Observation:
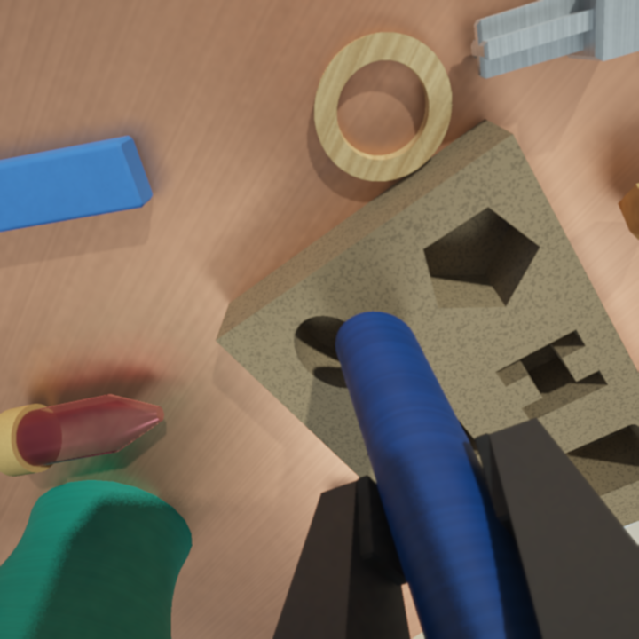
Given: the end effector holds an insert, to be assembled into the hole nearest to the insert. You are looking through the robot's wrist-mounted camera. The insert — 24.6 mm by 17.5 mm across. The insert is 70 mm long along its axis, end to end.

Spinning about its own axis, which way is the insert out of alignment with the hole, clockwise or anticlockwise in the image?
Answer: It's out clockwise.
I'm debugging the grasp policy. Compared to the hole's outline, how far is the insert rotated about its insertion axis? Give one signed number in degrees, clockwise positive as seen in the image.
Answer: 4°
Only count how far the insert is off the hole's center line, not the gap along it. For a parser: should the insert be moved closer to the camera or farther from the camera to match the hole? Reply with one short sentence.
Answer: It should be moved farther from the camera.
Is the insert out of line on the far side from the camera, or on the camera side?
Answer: On the camera side, 7 mm.
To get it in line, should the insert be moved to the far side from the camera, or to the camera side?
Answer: To the far side from the camera, 7 mm.
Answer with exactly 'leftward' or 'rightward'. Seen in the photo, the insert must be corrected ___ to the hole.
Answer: leftward
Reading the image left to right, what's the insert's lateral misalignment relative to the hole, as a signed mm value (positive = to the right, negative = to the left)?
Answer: +10 mm
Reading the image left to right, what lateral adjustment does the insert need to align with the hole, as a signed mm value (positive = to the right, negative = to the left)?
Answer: -10 mm
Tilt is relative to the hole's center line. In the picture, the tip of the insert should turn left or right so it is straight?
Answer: right
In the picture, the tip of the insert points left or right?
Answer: left
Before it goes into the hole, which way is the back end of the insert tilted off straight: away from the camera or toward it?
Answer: The back end is tilted 10° away from the camera.
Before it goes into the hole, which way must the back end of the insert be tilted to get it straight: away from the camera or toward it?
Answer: The back end must be tilted 10° toward the camera.
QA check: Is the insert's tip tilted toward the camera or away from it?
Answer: The tip is tilted 10° toward the camera.
